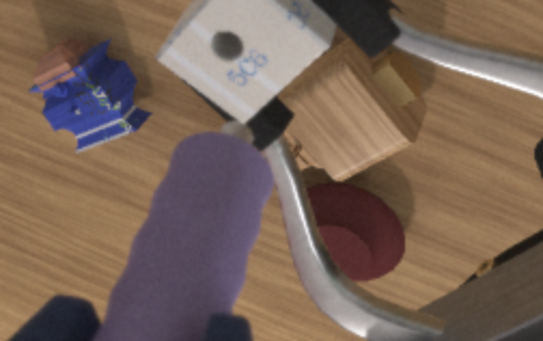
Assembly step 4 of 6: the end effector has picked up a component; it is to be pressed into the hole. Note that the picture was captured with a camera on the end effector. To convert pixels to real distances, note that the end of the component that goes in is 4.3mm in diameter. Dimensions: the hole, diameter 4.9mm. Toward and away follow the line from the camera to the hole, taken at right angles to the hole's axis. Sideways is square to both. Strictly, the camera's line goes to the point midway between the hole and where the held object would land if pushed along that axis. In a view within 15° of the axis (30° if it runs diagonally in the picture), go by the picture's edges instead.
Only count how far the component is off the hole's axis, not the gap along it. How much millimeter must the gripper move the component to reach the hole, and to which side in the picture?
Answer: 6.3 mm to the left
